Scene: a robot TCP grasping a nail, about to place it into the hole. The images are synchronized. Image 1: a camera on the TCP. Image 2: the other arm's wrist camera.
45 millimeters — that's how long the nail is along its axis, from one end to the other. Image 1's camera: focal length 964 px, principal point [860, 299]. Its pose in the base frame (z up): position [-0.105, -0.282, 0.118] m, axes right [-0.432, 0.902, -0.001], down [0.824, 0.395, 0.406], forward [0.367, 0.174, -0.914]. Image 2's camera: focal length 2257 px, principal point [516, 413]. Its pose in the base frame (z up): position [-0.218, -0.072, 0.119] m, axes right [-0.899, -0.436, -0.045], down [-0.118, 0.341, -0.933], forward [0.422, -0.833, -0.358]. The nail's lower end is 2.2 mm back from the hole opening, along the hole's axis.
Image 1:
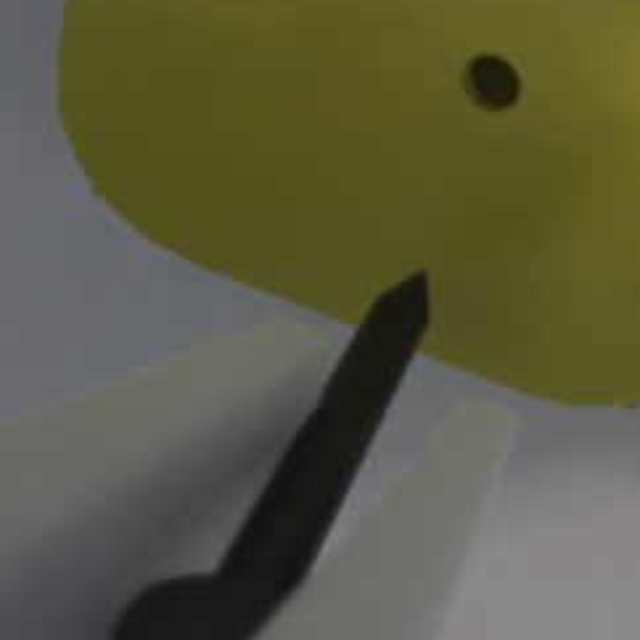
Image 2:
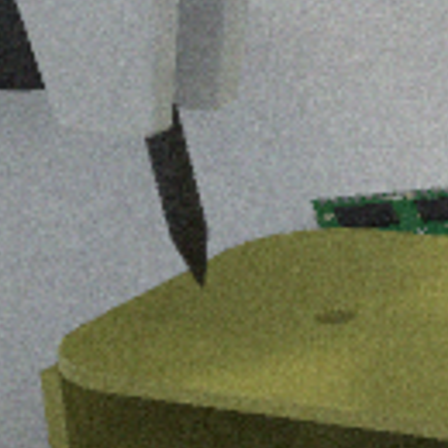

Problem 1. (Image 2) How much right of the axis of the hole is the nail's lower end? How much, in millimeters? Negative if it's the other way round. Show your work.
Tip at [202, 285], hole at [335, 317]
Gap along the axis ≈ 2.2 mm
Pushed straight in, it lands at [204, 301]
Its miss has a component of 129.7 px left
Scale that way ≈ 7.78 px/mm
Offset = 129.7 / 7.78 = 16.7 mm
=> -16.7
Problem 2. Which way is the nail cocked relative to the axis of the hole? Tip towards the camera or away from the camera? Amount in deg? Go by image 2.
6° away
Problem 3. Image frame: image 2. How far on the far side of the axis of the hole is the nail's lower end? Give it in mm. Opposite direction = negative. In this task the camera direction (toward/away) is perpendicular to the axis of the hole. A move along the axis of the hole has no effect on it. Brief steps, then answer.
Image 2: tip at [202, 285], hole at [335, 317]
Image 1: tip at [422, 273], hole at [491, 83]
Let g be the gap along the axis, d the offset away from image 2's camera, and s the offset to the right in image 2
s ≈ -16.7 mm
In image 2 it looks 5.4 mm out along the axis: 0.95 g + 0.31 d + 0.01 s = 5.4
In image 1 it looks 15.6 mm out along the axis: 0.4 g + 0.86 d - 0.32 s = 15.6
Solving: g = 2.3 mm, d = 10.8 mm
=> 10.8
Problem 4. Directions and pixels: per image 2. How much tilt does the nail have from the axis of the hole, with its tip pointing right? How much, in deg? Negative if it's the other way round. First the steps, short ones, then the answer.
Tip at [202, 285]
20 mm back along its center line: [166, 144]
If it were straight, that would be at [187, 136]
The difference has a component of 21.3 px left
At about 7.94 px/mm, that's 21.3 / 7.94 = 2.7 mm
Its rear end leans asin(2.7 / 20) = 8° that way, so its tip points right
=> 8
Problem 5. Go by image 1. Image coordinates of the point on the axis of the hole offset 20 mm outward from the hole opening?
[395, 139]
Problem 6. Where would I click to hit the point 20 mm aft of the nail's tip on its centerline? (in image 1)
[358, 395]
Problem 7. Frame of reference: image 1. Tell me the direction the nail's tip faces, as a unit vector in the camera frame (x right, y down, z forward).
[-0.13, -0.51, 0.85]
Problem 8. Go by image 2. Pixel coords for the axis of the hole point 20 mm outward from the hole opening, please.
[323, 164]
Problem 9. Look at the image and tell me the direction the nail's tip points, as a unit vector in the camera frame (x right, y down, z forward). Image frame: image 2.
[0.16, 0.87, 0.47]
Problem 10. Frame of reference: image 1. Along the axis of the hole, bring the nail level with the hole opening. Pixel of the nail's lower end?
[432, 265]
